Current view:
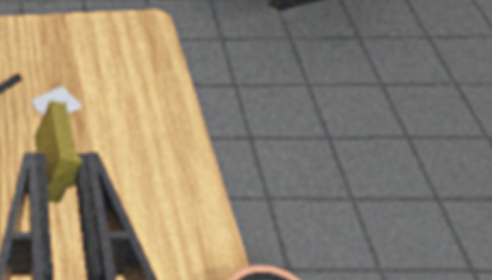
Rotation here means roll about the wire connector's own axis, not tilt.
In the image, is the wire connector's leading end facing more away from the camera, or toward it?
Away

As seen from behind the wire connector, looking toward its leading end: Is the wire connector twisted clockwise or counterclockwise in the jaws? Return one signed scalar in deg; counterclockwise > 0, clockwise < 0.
-17

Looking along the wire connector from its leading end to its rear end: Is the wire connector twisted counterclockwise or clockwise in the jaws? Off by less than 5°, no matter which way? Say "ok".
Counterclockwise

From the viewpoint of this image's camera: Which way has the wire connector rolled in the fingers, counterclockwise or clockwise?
Clockwise
